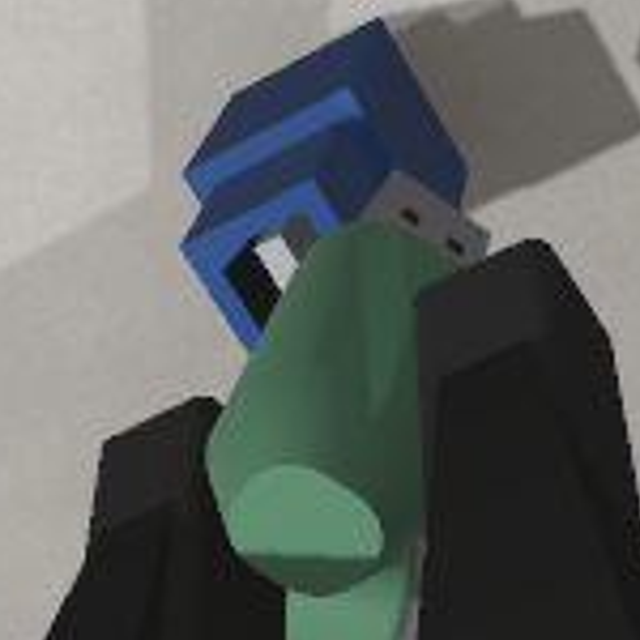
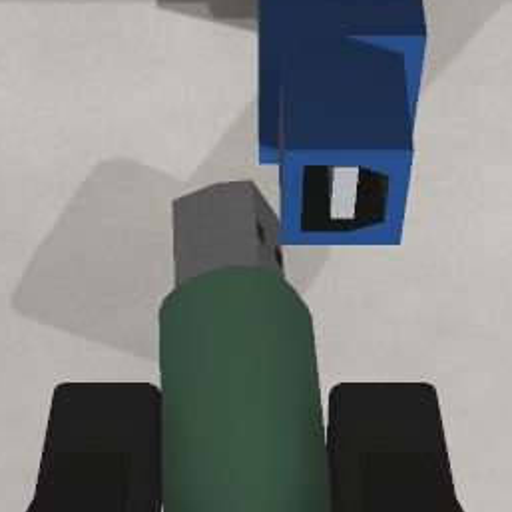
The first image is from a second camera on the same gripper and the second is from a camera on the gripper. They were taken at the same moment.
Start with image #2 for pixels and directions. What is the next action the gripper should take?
Tilt the held plug's tail end 3.1 degrees to the left, pivoting on its tip. Turn it 26.6 degrees clockwise, as seen from its tail end. Shift the held plug 10 mm to the right and 1 mm further from the camera. Then slide it straight in.
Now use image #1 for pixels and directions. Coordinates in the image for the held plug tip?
(415, 237)
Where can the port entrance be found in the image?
(288, 282)
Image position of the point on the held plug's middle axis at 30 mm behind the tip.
(332, 456)
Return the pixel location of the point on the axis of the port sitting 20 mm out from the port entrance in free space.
(235, 411)
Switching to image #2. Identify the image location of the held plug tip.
(229, 211)
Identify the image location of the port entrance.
(344, 199)
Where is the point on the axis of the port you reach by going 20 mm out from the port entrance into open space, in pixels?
(355, 374)
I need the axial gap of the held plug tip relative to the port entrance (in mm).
2 mm
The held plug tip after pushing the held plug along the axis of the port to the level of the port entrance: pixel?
(229, 195)
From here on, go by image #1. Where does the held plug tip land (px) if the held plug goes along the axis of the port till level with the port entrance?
(418, 226)
